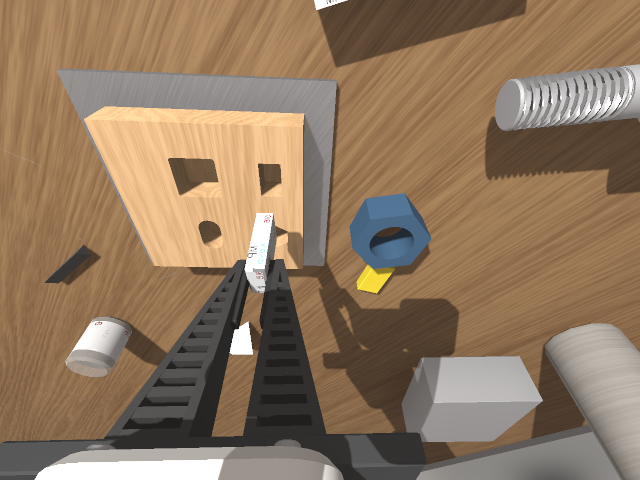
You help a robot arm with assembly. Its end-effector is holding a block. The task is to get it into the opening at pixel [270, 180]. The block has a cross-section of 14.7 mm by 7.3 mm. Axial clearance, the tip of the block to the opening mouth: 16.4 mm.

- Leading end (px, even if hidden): [267, 223]

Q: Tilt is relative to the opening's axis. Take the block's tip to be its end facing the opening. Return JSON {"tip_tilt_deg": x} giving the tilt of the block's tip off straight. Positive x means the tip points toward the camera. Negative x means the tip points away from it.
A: {"tip_tilt_deg": 3}

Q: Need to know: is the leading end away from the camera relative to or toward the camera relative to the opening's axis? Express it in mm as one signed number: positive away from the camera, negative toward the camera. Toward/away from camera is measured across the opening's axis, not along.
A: 13

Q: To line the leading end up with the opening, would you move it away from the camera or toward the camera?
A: Toward
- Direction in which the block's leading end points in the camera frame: [-0.01, -0.71, 0.71]

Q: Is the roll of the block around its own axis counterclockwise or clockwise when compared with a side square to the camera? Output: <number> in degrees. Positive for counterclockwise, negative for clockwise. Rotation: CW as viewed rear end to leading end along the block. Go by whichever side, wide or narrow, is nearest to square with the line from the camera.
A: 14
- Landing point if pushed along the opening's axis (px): [271, 203]
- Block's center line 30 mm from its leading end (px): [258, 275]
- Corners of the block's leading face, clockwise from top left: [259, 213], [271, 213], [275, 234], [263, 234]

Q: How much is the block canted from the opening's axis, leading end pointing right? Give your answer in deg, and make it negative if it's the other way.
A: -1

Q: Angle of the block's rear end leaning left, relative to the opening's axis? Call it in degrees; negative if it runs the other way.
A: -1
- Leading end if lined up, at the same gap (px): [266, 200]
